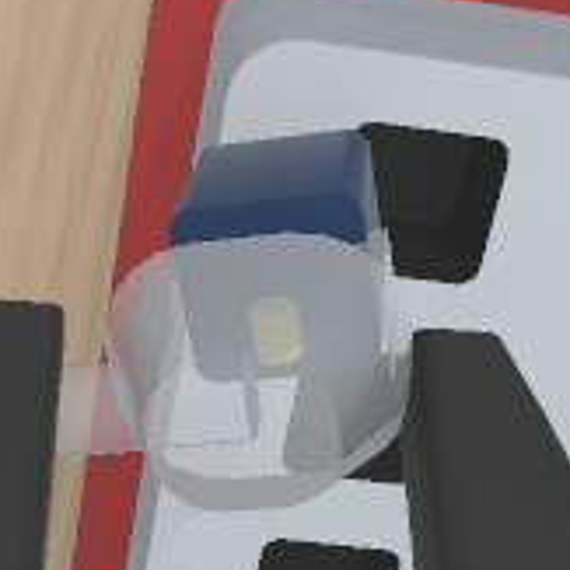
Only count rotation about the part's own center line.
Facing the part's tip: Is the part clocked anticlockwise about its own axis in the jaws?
no

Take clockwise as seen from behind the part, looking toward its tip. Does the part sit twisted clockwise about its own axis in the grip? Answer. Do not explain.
no

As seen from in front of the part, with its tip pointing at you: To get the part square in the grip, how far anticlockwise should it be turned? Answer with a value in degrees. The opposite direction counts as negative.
15.4

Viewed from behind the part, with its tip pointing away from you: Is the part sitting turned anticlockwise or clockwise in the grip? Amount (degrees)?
anticlockwise, 15.4°
